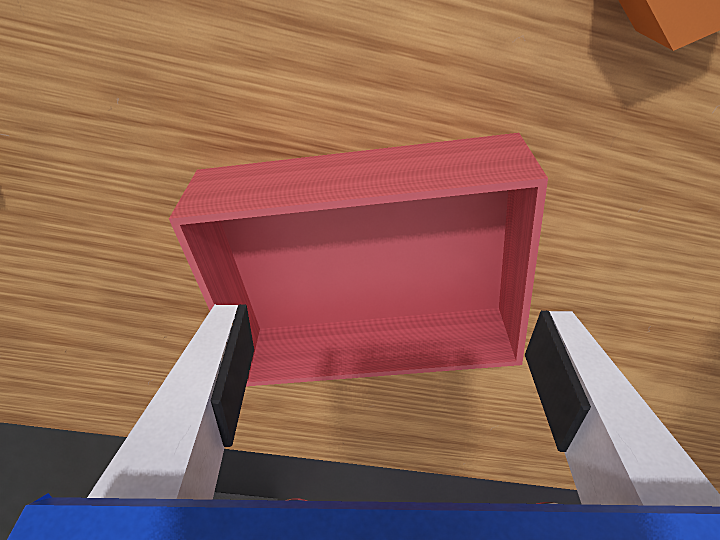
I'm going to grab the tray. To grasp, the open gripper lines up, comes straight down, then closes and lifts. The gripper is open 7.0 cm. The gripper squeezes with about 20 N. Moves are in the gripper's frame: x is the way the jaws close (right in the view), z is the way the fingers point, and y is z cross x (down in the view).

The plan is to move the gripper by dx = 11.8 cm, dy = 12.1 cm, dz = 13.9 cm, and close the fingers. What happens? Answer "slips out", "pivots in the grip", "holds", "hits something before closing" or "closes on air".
holds
